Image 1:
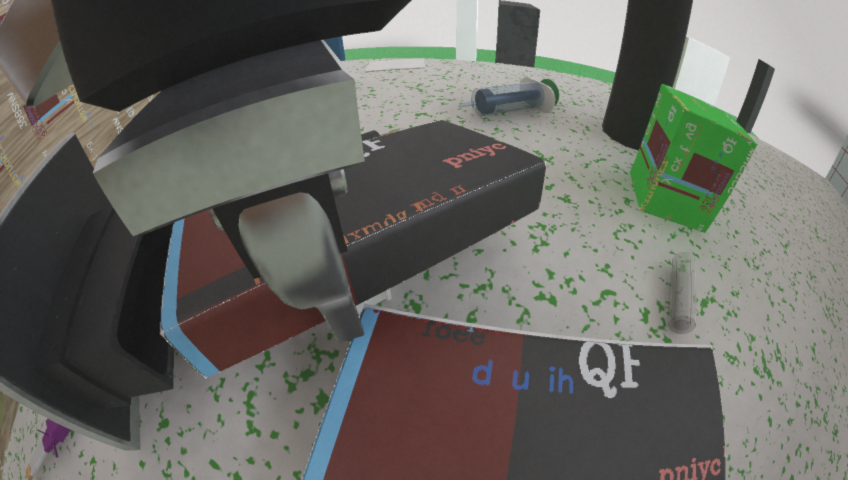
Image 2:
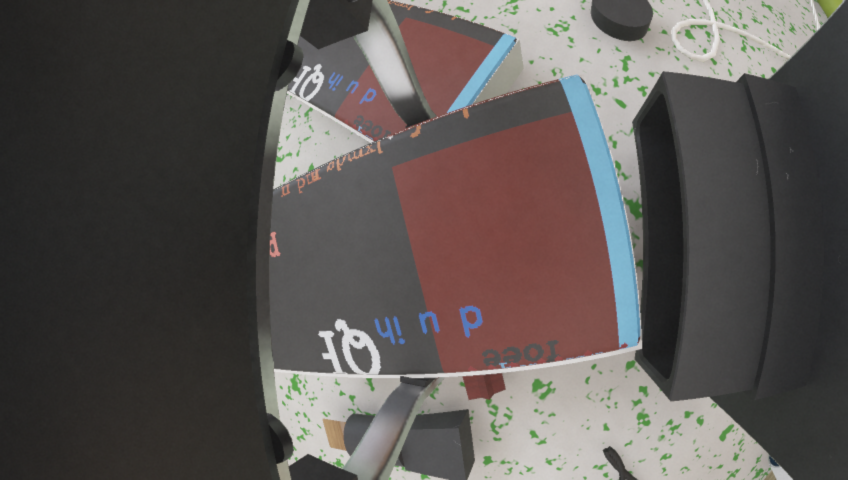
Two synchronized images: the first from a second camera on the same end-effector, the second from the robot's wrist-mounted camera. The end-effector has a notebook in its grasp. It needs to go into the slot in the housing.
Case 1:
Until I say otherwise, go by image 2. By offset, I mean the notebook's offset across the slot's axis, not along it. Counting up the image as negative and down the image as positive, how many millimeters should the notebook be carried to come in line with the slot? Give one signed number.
+6.1 mm

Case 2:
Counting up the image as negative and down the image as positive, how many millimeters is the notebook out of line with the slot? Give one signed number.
-6.1 mm

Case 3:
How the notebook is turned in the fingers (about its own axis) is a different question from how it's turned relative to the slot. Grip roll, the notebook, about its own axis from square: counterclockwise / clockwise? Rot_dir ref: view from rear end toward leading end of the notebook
clockwise

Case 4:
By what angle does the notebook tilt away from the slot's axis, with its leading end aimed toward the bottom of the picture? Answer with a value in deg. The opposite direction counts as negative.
-13

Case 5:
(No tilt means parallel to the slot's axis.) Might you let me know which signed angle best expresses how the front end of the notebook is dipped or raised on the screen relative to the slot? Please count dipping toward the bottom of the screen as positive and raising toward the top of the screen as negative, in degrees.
-13°

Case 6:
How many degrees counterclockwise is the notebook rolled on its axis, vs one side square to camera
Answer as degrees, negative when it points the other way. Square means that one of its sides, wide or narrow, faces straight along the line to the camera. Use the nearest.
-4

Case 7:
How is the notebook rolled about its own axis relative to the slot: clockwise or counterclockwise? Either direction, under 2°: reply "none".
clockwise

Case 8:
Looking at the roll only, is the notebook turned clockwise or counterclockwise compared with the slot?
clockwise

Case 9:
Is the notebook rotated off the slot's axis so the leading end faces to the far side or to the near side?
near side

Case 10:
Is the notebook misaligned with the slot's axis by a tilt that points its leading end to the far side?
no

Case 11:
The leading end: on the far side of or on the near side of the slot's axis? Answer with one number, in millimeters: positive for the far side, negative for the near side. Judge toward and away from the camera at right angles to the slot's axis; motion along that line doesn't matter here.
2.7

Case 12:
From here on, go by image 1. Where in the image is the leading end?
[182, 284]

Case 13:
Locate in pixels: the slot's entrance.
[157, 276]

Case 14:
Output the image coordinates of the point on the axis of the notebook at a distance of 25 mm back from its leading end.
[244, 254]

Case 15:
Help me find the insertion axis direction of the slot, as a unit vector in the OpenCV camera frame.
[-0.93, 0.29, -0.23]

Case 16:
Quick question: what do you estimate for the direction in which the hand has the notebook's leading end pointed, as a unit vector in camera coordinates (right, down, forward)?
[-0.82, 0.39, -0.41]

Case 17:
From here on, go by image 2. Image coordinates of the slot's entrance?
[661, 235]

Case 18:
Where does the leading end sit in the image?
[615, 209]

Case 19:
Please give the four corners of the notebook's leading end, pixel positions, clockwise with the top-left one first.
[582, 72], [641, 346], [623, 317], [575, 101]

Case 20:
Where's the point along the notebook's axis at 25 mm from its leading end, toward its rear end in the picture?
[521, 231]

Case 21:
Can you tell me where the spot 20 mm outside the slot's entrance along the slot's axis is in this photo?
[587, 234]

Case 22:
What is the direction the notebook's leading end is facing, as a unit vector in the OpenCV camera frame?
[0.89, -0.22, -0.39]

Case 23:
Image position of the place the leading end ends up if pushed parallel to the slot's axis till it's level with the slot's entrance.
[657, 210]

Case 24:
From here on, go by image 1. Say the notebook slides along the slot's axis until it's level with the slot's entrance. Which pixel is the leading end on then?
[157, 293]
